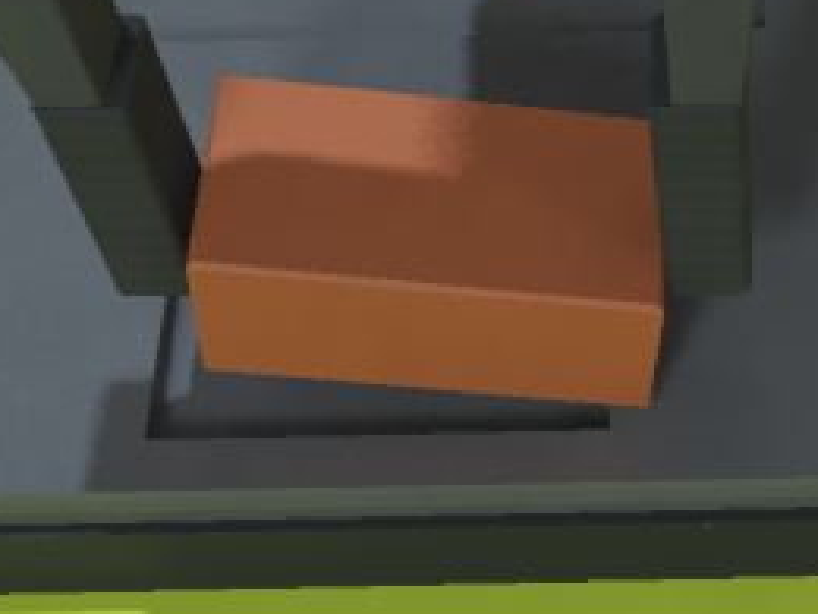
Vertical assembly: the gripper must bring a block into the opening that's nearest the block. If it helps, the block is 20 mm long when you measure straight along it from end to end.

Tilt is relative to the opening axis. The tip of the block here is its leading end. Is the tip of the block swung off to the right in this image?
No.
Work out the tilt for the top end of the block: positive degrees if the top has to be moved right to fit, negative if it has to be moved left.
-8°
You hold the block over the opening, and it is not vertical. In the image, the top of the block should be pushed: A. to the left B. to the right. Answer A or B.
A
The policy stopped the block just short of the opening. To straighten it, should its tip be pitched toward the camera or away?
Its tip should be pitched toward the camera.
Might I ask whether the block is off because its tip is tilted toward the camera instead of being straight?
No
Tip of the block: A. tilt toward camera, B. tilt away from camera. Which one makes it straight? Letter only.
A
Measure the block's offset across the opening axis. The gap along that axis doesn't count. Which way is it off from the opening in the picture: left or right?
Right
